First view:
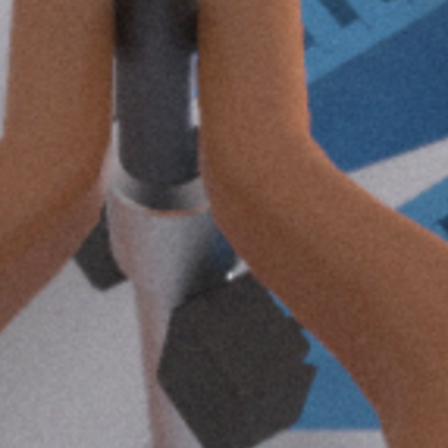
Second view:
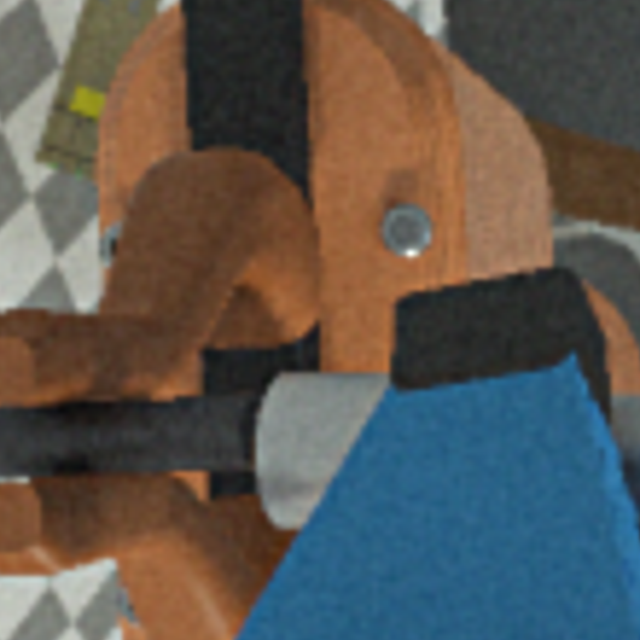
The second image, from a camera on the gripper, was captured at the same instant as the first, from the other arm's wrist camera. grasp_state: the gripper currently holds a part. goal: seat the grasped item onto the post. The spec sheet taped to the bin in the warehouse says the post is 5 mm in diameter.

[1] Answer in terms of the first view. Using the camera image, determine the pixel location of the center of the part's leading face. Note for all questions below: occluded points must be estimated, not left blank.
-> (173, 152)
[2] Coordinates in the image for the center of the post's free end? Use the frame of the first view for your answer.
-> (155, 151)
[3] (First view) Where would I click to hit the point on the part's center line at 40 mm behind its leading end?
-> (191, 413)
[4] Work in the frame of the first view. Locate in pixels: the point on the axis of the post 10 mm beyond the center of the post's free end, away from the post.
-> (154, 219)
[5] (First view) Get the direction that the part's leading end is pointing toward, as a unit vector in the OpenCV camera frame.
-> [-0.06, -0.62, -0.78]
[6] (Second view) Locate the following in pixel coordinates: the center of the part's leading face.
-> (285, 450)
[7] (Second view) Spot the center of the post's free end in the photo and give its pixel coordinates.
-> (259, 431)
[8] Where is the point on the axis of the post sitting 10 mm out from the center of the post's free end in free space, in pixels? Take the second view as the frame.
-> (398, 426)
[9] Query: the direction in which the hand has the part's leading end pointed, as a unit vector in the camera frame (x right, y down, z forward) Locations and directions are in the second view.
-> [-0.96, -0.01, 0.28]
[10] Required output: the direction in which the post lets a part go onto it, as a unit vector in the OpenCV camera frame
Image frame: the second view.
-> [-0.93, 0.04, 0.35]
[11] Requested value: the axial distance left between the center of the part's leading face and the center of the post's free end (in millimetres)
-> 2.7 mm
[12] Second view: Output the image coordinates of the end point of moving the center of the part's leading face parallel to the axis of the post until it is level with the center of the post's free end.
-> (249, 451)
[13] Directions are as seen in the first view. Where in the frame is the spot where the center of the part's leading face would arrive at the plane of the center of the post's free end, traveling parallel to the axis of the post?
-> (173, 133)
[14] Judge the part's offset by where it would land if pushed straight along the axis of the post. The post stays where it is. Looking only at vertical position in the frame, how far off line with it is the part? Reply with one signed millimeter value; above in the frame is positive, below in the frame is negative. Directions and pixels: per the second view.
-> -1.3 mm
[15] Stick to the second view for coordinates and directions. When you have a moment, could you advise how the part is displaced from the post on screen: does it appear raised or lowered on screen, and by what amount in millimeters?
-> Lowered, 1.3 mm
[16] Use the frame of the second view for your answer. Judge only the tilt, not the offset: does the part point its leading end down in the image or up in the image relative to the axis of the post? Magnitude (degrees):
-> up, 2.7 deg
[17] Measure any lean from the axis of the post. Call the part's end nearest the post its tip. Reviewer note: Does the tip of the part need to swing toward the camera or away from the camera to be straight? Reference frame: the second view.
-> The tip needs to swing 4.7° away from the camera.
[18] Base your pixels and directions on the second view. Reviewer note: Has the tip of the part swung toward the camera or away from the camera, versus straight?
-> The tip has swung 4.7° toward the camera.
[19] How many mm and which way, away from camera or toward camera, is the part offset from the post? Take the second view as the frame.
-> 1.4 mm toward the camera.
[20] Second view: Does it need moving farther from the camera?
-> Yes.
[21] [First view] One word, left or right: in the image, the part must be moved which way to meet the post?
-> left
